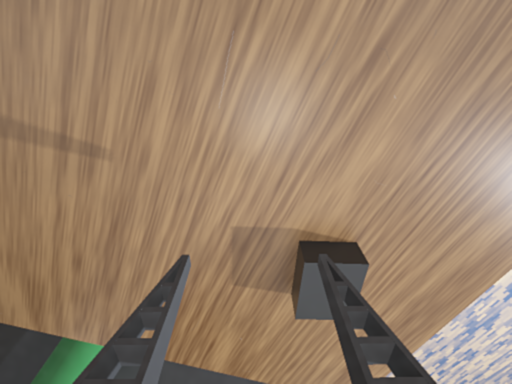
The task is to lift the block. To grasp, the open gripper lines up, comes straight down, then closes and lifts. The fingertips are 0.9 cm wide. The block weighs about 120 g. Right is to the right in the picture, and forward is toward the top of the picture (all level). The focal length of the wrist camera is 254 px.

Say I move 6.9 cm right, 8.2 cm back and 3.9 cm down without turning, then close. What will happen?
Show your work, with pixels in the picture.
Open fingertips: (284, 297) and (372, 297)
Their height above the table: 3.4 cm
Way in: clear.
Between the pads: nothing. They close 0.3 cm short of it.
Answer: The fingers miss it, and close on air.
